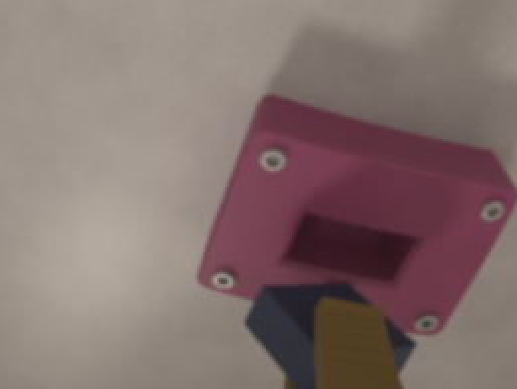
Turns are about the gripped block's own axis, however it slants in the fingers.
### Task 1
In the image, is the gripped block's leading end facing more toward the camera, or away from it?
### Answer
away
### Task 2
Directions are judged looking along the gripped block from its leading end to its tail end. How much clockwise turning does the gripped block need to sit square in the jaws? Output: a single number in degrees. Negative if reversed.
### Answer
6.9
